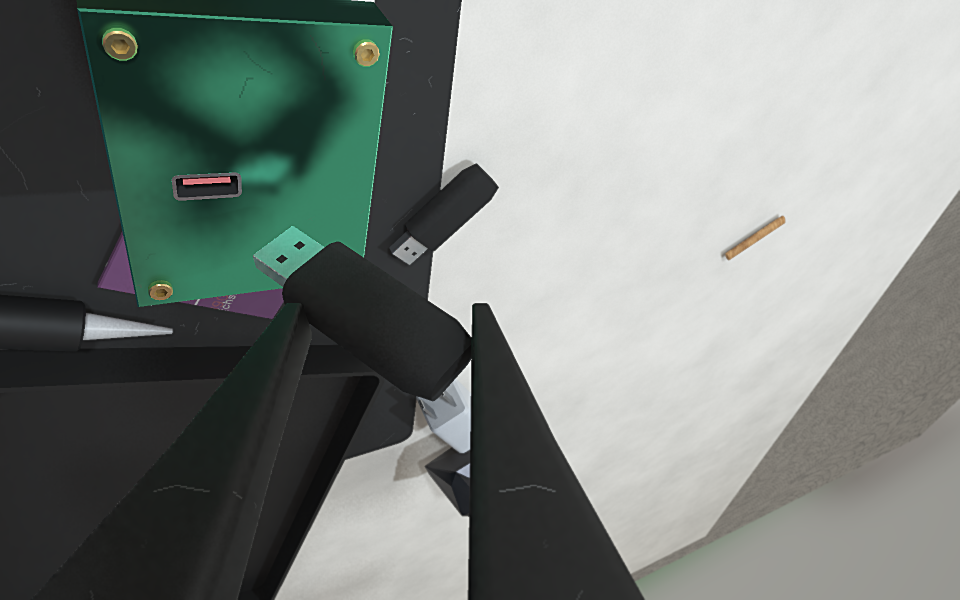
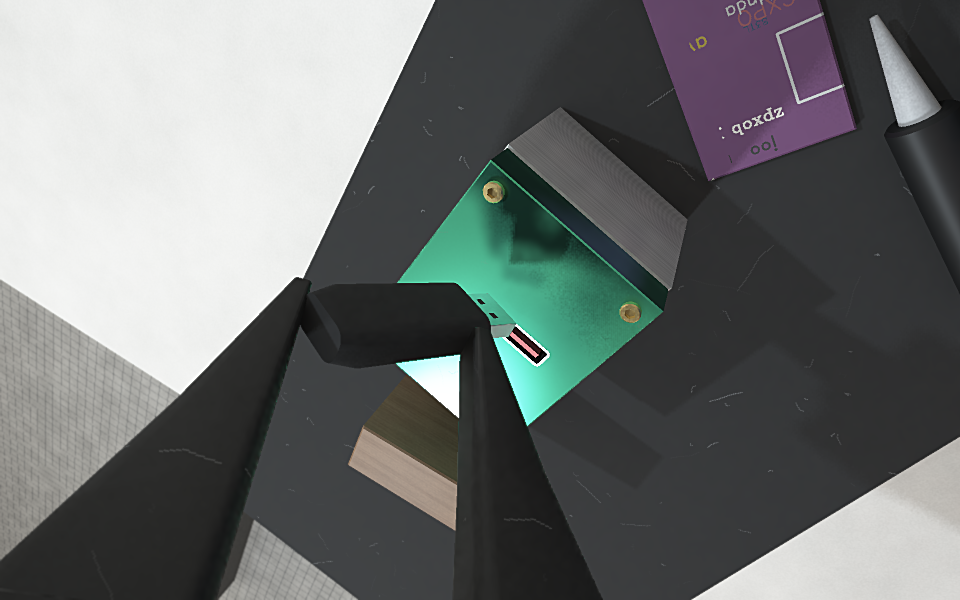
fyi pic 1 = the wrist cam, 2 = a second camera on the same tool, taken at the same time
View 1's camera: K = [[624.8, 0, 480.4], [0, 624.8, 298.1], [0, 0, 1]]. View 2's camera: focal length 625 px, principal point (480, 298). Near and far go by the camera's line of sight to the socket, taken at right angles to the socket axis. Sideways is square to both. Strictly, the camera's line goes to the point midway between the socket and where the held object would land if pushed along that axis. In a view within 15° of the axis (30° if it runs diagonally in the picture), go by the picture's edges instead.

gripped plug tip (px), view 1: (274, 246)
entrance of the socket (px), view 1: (207, 186)
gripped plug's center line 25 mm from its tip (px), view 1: (356, 303)
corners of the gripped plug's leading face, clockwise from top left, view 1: (251, 254), (292, 224), (295, 237), (255, 267)
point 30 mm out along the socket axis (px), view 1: (231, 276)
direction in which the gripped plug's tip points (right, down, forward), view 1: [-0.81, -0.52, 0.29]
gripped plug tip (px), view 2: (498, 314)
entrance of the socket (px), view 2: (525, 344)
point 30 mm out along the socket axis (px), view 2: (487, 407)
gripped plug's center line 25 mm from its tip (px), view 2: (423, 320)
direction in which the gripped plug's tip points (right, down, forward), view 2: [0.68, -0.03, 0.73]
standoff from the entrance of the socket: 11 mm
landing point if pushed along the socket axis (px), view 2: (512, 295)
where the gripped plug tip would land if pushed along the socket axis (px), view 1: (263, 215)

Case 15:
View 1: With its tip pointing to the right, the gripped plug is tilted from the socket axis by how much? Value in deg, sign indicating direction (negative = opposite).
-30.0

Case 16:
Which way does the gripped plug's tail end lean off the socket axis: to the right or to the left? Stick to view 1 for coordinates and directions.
right

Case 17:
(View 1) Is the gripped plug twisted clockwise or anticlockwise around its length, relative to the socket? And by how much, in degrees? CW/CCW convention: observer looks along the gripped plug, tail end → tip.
12.5 degrees anticlockwise

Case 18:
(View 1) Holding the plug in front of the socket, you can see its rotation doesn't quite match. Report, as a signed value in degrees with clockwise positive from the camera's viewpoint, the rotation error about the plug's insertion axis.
-12.5 degrees

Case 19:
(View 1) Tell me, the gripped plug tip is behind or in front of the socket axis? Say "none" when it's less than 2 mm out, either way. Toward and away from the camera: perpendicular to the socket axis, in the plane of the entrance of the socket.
behind

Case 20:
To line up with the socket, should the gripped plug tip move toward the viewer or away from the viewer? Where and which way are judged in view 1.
toward

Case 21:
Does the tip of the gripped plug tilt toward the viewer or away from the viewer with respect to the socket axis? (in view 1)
toward

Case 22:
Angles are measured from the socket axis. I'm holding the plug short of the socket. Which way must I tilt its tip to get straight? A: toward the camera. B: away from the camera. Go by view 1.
B

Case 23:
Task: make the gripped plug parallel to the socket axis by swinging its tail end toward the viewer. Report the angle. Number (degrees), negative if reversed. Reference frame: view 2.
-6.1
